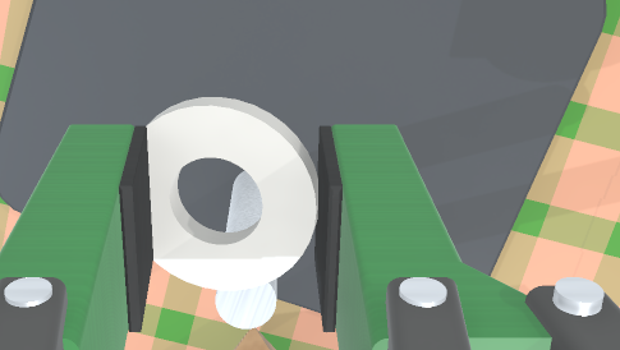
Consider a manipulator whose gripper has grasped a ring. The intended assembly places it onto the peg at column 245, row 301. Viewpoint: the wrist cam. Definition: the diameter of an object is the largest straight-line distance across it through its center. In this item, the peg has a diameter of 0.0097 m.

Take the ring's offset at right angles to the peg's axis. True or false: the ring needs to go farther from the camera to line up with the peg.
True

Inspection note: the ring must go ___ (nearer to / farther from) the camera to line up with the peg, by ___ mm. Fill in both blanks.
Farther from, 19 mm

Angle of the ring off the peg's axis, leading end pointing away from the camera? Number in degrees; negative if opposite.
-9

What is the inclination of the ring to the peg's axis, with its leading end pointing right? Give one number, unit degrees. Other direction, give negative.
+10

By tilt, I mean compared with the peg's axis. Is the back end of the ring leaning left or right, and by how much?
Left, 10°

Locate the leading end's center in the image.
[222, 190]

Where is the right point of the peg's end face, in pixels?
[276, 305]

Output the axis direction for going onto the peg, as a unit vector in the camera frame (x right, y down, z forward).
[0.03, -0.30, 0.95]

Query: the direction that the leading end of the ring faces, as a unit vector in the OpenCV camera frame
[0.23, -0.41, 0.88]

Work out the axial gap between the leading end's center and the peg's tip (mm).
4 mm

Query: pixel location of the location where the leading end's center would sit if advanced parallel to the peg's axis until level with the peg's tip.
[223, 183]

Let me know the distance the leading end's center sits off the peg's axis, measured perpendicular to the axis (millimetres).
20 mm
